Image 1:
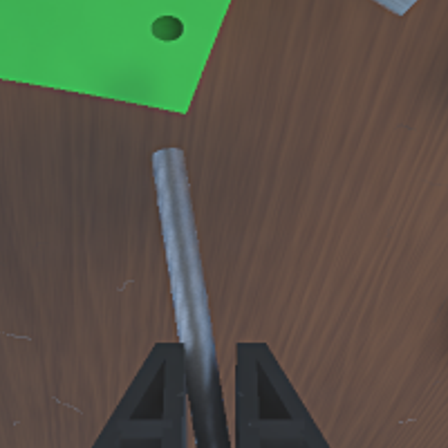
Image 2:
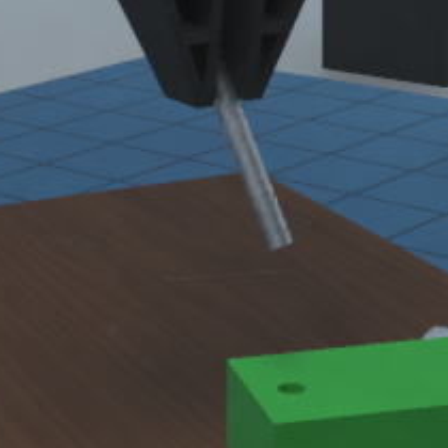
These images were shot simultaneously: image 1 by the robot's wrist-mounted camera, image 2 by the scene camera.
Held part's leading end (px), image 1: (167, 154)
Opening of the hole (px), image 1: (167, 28)
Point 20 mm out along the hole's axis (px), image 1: (162, 107)
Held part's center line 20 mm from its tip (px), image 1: (188, 288)
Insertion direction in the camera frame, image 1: [0.00, -0.88, 0.47]
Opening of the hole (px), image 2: (291, 388)
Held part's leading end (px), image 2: (281, 246)
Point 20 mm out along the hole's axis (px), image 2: (291, 289)
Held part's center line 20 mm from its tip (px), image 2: (243, 147)
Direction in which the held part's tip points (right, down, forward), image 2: [0.35, 0.93, -0.08]
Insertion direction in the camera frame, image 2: [0.03, 0.98, 0.21]
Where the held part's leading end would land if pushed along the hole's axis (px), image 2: (282, 385)
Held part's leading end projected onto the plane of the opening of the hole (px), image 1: (173, 38)
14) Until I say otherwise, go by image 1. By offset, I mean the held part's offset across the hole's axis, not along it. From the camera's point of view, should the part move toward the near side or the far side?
Toward the near side.
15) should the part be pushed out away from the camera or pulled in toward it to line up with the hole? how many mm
pulled in toward the camera, 2 mm
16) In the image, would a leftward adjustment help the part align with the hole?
Yes
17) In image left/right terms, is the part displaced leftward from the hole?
No
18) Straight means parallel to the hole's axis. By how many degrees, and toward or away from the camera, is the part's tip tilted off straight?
23 degrees, toward the camera.
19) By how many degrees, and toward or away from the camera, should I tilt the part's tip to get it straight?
23 degrees, away from the camera.
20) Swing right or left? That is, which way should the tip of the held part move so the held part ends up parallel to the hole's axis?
Right
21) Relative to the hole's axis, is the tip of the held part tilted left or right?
Left
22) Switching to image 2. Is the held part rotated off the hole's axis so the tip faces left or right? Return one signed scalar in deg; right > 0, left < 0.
21
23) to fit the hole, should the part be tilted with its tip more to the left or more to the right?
left
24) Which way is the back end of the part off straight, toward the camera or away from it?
Away from the camera, by 15°.
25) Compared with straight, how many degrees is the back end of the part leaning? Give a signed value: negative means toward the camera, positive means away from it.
+15°
